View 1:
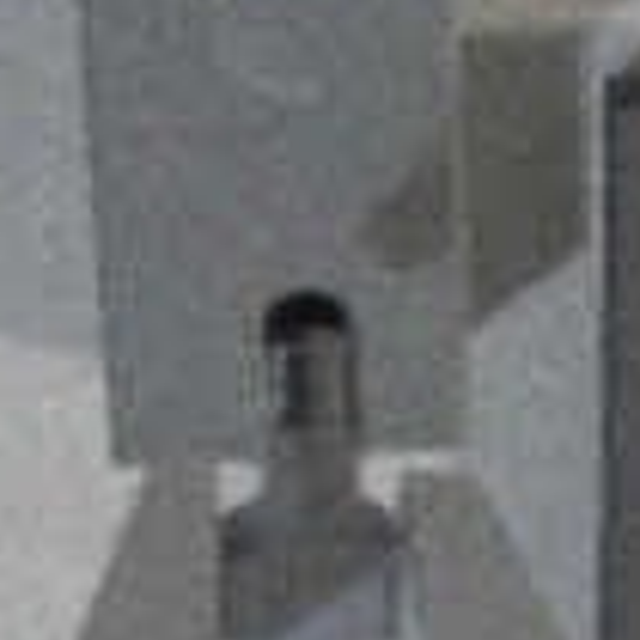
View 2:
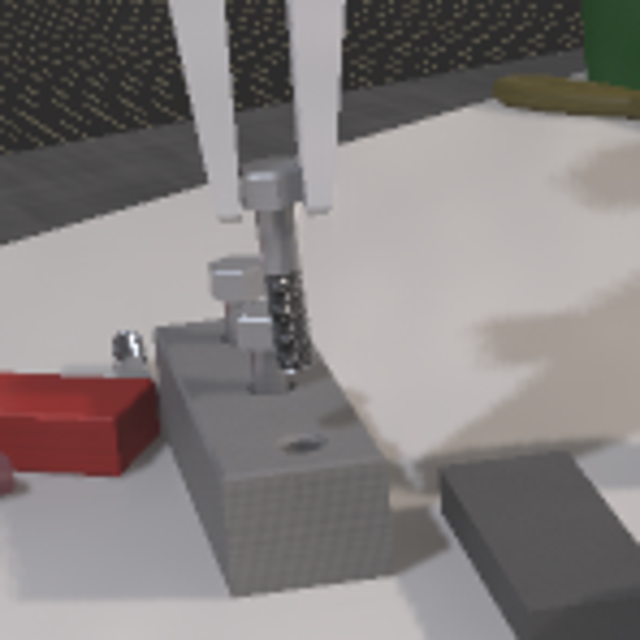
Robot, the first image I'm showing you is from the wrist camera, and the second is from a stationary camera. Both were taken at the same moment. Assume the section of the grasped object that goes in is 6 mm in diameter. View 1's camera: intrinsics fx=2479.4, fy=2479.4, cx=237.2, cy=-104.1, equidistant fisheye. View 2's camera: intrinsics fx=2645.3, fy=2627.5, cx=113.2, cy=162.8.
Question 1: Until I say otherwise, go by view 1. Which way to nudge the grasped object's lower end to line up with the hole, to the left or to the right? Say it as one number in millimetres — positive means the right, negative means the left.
-0.4
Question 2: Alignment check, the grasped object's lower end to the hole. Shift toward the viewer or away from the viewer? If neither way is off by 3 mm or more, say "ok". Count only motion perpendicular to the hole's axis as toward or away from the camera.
ok
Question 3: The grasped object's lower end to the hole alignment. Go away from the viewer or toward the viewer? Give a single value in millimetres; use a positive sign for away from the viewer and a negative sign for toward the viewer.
2.2
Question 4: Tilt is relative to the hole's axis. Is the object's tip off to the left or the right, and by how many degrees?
The right, 3°
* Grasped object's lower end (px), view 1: (315, 370)
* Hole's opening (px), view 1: (306, 336)
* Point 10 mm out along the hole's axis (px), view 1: (311, 393)
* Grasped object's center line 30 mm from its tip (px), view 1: (306, 587)
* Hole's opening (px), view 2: (301, 442)
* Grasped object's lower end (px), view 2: (294, 365)
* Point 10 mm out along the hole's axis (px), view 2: (296, 381)
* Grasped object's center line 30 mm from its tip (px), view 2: (269, 178)
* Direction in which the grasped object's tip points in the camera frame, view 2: [0.14, 0.95, 0.27]
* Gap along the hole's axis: 11.7 mm
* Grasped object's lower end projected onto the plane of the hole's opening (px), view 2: (300, 437)
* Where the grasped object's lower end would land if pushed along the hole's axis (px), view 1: (309, 305)
